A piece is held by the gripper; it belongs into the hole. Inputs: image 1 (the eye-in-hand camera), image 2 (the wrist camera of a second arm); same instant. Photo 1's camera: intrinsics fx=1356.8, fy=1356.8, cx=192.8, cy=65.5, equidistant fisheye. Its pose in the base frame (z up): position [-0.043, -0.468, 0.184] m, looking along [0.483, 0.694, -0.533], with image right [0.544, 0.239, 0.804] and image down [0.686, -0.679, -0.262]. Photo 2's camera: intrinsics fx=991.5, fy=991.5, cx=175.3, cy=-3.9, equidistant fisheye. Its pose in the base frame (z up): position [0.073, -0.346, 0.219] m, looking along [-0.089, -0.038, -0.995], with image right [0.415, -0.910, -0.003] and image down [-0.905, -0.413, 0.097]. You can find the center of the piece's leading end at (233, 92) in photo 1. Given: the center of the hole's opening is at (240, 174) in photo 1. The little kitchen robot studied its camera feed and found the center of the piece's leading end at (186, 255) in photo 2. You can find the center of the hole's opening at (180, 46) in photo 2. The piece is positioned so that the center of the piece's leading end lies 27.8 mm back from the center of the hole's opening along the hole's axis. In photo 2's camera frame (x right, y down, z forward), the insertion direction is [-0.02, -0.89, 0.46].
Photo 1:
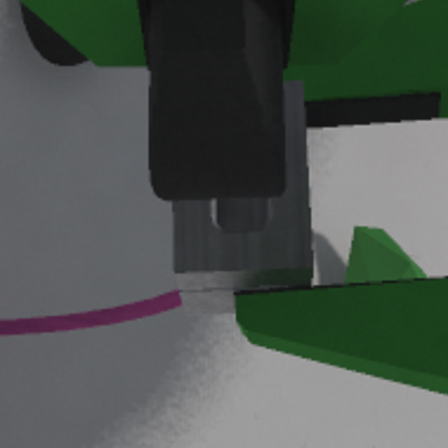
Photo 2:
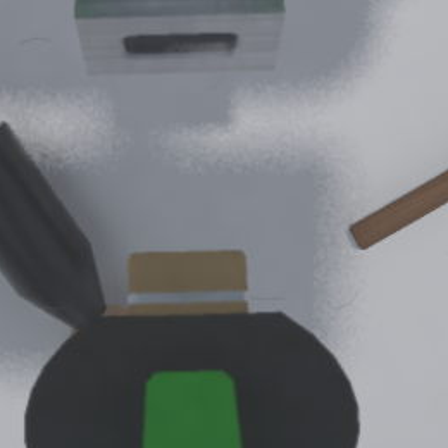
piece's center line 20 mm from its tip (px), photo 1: (217, 13)
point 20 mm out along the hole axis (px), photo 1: (235, 117)
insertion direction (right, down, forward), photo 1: [0.06, 0.41, 0.91]
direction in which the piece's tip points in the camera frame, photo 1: [0.10, 0.41, 0.91]
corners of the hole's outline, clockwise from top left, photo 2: (122, 37), (238, 33), (236, 55), (125, 58)
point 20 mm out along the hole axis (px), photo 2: (184, 193)
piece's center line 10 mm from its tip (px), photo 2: (189, 336)
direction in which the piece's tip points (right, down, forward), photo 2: [-0.02, -0.91, 0.42]
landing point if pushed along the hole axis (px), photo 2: (180, 46)
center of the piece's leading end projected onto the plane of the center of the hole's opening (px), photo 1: (240, 174)

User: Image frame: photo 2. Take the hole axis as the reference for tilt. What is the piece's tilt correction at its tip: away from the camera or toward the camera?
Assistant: The tip needs 3° away from the camera.

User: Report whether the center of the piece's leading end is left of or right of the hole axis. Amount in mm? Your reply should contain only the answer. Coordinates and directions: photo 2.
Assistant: 0.0 mm

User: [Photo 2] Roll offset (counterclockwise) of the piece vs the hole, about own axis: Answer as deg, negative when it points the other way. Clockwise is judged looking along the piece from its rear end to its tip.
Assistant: -1
